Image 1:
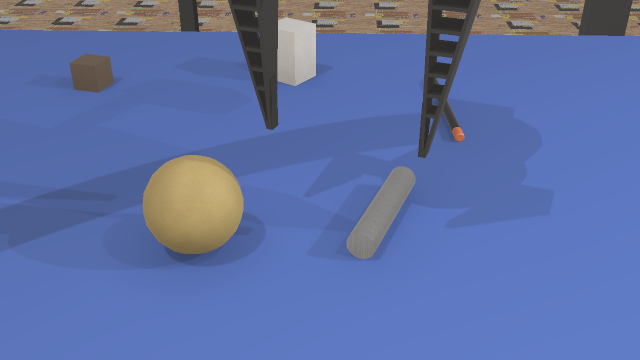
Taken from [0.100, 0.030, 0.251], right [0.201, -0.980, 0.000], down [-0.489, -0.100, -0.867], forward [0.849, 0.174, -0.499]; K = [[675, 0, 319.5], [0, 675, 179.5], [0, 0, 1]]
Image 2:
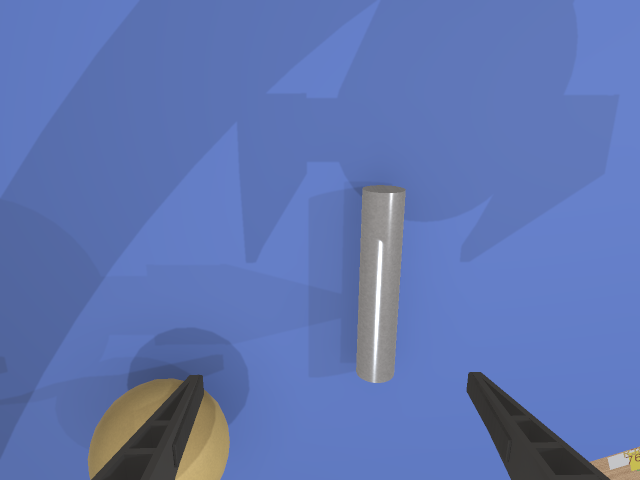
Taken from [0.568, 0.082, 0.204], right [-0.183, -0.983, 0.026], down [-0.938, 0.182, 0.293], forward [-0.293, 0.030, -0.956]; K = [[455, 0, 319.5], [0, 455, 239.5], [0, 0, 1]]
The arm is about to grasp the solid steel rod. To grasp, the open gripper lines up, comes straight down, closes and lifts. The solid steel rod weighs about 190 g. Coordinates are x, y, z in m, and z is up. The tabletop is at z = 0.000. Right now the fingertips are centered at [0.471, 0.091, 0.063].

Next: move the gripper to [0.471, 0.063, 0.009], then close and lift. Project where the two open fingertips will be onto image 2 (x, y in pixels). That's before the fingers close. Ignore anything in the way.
[285, 304] and [485, 303]

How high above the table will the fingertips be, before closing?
0.009 m

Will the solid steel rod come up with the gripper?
Yes
